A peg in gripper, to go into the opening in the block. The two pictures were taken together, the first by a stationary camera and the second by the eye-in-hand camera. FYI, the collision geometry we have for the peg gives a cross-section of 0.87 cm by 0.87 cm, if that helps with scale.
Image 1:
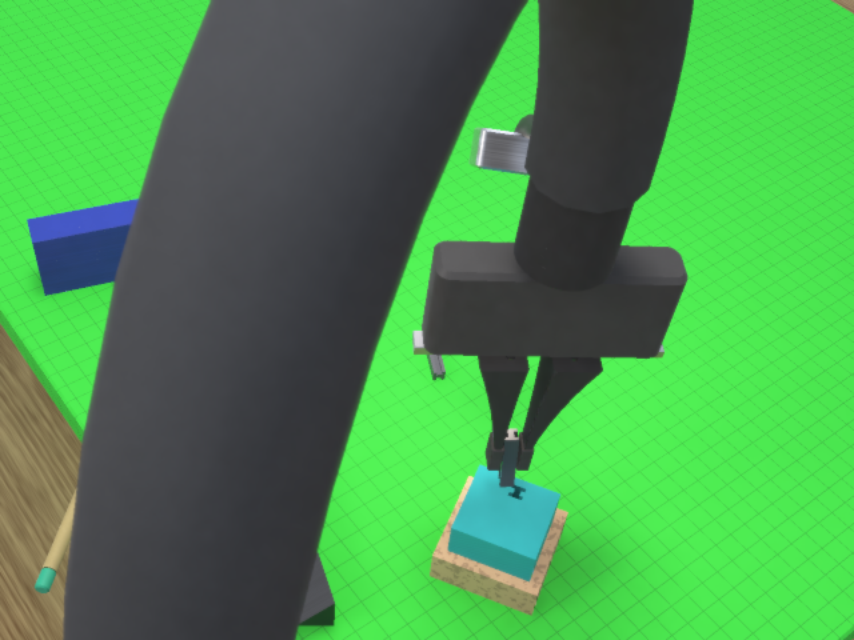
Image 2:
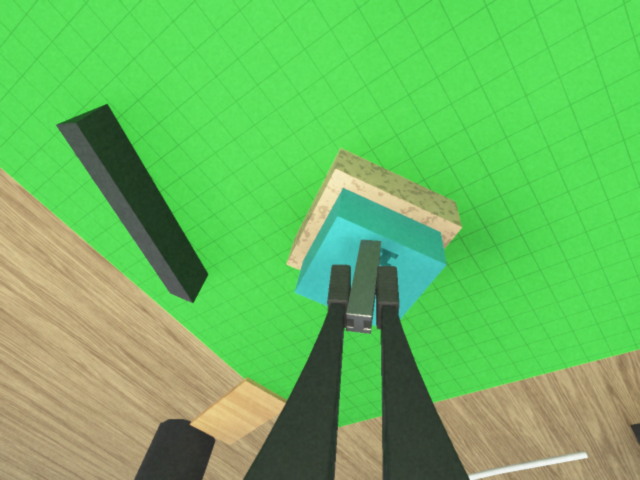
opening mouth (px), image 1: (517,492)
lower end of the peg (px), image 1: (505,481)
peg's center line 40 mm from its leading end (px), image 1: (510,440)
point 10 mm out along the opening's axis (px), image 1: (519,482)
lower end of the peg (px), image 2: (370,248)
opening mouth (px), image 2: (384,258)
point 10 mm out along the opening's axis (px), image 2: (384,272)
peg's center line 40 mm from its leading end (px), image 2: (360,312)
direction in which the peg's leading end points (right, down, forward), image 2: [0.19, -0.56, 0.81]
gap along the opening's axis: 2 mm
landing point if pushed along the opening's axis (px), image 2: (370,245)
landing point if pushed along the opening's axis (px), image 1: (505,483)

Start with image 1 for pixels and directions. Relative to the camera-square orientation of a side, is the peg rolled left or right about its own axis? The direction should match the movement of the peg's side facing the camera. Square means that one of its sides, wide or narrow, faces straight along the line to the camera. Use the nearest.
right

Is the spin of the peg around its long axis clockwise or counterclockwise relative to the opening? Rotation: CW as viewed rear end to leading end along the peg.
counterclockwise

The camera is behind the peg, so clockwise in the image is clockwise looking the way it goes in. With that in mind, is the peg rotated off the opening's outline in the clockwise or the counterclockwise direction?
It's rotated off in the counterclockwise direction.

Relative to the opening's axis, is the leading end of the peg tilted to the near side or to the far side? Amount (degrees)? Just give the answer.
near side, 1°

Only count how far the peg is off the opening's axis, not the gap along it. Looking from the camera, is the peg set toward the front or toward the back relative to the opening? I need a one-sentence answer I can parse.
It is set toward the back.

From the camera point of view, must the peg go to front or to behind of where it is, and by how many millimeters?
To front, 5 mm

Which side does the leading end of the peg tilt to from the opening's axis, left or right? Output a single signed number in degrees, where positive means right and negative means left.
3

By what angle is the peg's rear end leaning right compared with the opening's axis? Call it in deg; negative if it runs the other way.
-3
